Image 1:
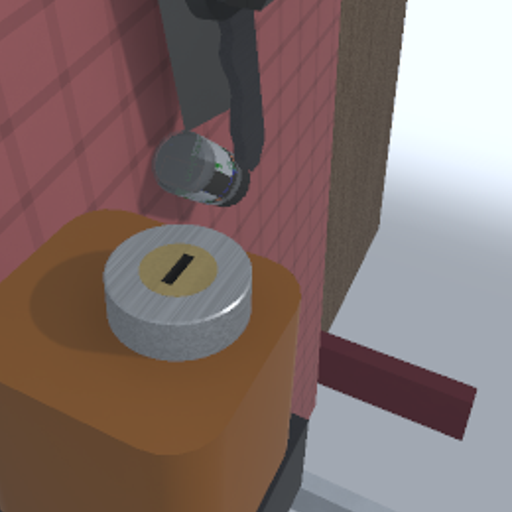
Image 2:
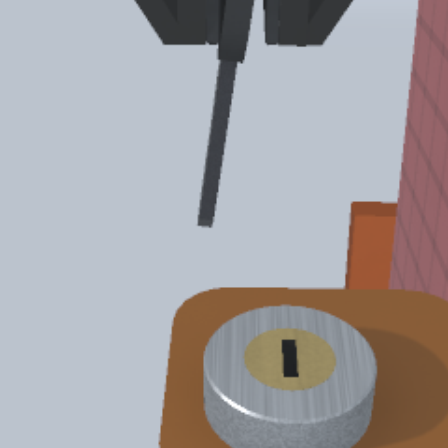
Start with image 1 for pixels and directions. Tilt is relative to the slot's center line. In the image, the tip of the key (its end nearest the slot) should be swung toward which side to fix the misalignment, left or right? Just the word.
left

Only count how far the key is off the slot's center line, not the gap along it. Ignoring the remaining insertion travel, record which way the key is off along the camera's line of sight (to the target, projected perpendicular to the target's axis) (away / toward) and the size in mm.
Toward, 4.9 mm

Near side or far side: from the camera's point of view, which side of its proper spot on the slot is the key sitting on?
Near side

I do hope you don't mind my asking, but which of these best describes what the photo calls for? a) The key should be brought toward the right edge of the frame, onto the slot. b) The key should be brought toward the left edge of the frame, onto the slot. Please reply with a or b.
b

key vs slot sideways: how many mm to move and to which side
12.0 mm, left

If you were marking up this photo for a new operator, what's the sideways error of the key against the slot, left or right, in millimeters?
Right, 12.0 mm

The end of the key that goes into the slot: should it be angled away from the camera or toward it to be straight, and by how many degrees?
Away from the camera, 3.1°
